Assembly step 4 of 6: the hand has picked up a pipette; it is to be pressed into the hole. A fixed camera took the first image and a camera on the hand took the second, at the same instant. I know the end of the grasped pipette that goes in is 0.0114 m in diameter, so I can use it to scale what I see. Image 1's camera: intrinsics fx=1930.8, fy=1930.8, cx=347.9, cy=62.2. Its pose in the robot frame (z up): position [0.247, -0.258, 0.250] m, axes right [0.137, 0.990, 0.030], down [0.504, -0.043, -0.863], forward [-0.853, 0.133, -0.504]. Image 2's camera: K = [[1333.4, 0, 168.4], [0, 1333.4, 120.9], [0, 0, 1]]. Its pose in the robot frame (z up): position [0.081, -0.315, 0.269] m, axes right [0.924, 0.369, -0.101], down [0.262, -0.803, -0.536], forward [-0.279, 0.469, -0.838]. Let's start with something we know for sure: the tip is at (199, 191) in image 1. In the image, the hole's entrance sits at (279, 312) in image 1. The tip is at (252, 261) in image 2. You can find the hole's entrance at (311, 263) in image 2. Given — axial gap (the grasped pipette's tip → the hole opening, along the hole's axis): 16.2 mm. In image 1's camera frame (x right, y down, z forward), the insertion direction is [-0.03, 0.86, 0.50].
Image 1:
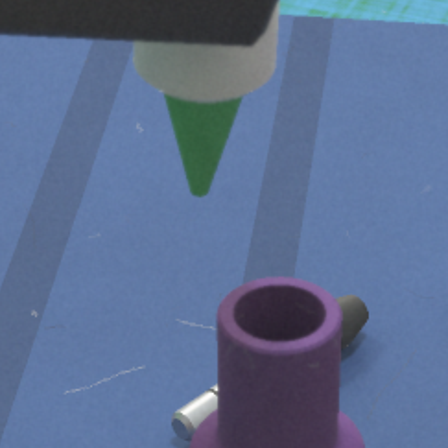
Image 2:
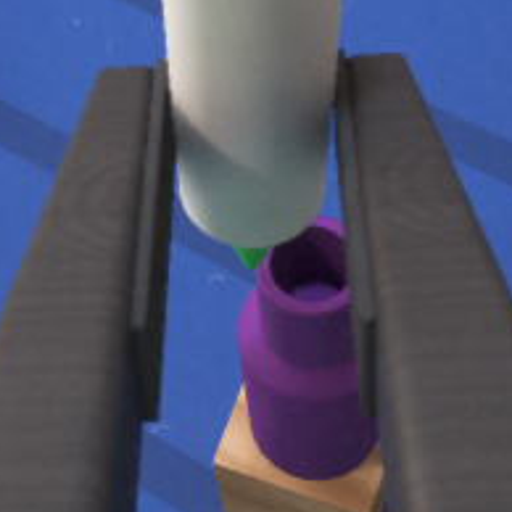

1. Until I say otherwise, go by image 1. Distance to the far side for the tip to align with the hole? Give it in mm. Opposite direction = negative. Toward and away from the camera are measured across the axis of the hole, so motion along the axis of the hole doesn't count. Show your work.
Image 1: tip at (199, 191), hole at (279, 312)
Image 2: tip at (252, 261), hole at (311, 263)
Let g be the gap along the axis, d the offset away from image 1's camera, and s the offset to the right in image 1
s ≈ -10.2 mm
In image 1 it looks 14.9 mm out along the axis: 0.79 g + 0.61 d + 0.02 s = 14.9
In image 2 it looks -7.5 mm across the axis (right is positive): -0.91 d + 0.42 s = -7.5
Solving: g = 16.4 mm, d = 3.5 mm
Answer: -3.5
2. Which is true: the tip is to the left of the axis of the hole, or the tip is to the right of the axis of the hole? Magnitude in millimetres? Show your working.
Tip at (199, 191), hole at (279, 312)
Gap along the axis ≈ 16.2 mm
Pushed straight in, it lands at (200, 295)
Its miss has a component of 79.2 px left
Scale that way ≈ 7.8 px/mm
Offset = 79.2 / 7.8 = 10.2 mm
Answer: left, 10.2 mm
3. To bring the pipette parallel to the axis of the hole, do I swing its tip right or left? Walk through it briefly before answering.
Tip at (199, 191)
20 mm back along its center line: (204, 55)
If it were straight, that would be at (197, 52)
The difference has a component of 7.1 px right
At about 8.39 px/mm, that's 7.1 / 8.39 = 0.8 mm
Its tail end leans asin(0.8 / 20) = 2° that way, so its tip points left
Answer: right
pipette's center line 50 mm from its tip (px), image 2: (252, 20)
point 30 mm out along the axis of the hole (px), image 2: (308, 153)
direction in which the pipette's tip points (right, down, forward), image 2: [0.05, 0.56, 0.83]
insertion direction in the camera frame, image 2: [0.10, 0.54, 0.84]
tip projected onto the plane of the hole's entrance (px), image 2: (258, 313)
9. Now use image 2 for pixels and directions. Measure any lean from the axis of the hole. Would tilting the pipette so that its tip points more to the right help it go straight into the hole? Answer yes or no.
yes
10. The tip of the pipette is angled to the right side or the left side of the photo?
It is angled to the left side.
